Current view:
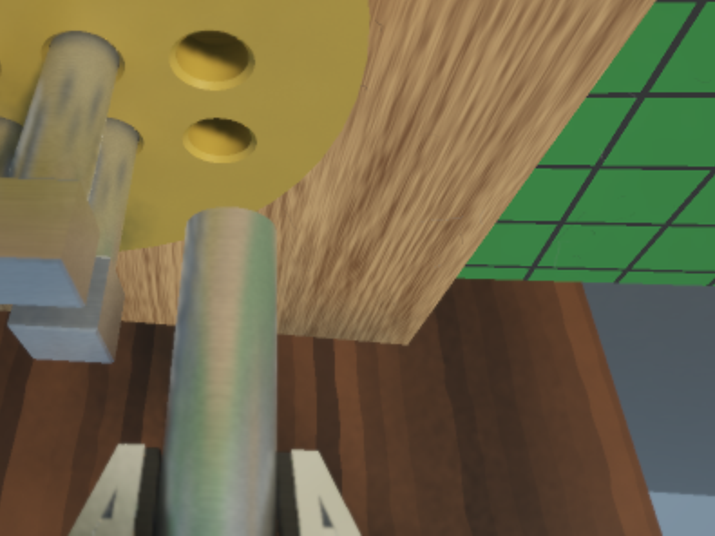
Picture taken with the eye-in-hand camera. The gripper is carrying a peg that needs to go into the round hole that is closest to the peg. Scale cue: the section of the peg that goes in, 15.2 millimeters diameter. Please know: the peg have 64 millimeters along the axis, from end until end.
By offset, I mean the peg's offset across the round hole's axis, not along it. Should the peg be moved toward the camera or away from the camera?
away from the camera
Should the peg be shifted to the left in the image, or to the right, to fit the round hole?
It should be shifted to the left.
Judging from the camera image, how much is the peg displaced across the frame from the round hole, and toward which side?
6 mm toward the right
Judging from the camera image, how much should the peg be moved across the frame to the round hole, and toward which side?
6 mm toward the left
